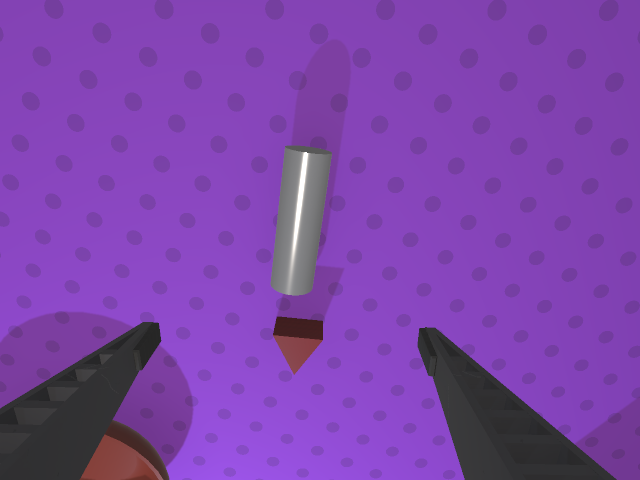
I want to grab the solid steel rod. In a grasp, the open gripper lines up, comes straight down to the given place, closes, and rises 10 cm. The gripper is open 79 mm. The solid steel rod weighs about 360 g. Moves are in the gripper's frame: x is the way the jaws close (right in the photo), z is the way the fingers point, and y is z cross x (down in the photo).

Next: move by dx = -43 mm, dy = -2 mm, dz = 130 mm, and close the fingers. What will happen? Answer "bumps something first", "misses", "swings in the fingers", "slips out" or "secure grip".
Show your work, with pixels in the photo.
Open fingertips: (171, 209) and (301, 211)
Their height above the table: 5 mm
Way in: a finger hits the solid steel rod at (299, 217).
Answer: bumps something first

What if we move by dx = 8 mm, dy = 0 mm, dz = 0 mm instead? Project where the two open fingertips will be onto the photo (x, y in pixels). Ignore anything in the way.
(185, 331) and (442, 337)

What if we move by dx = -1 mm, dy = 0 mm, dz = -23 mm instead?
(123, 380) and (433, 386)
